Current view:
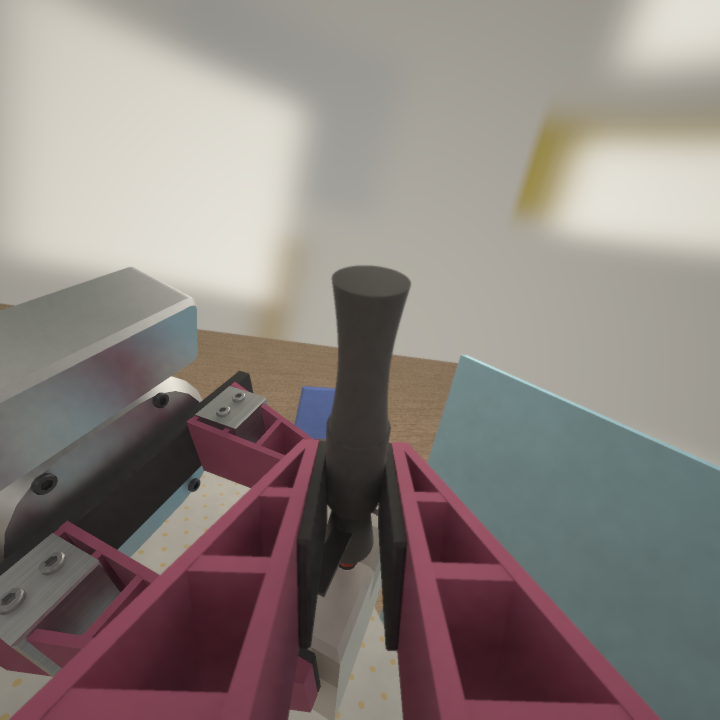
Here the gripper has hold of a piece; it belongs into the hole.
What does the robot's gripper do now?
It's lined up and straight, so push it straight in.
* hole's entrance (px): (347, 558)
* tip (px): (347, 557)
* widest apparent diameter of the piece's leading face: 20 px
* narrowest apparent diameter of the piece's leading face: 19 px
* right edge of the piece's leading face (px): (356, 558)
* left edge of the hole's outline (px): (336, 557)
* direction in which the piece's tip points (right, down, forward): [-0.06, 0.82, 0.57]
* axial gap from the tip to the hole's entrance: 0 mm
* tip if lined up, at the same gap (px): (347, 557)
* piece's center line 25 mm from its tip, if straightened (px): (353, 488)
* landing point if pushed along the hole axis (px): (347, 558)
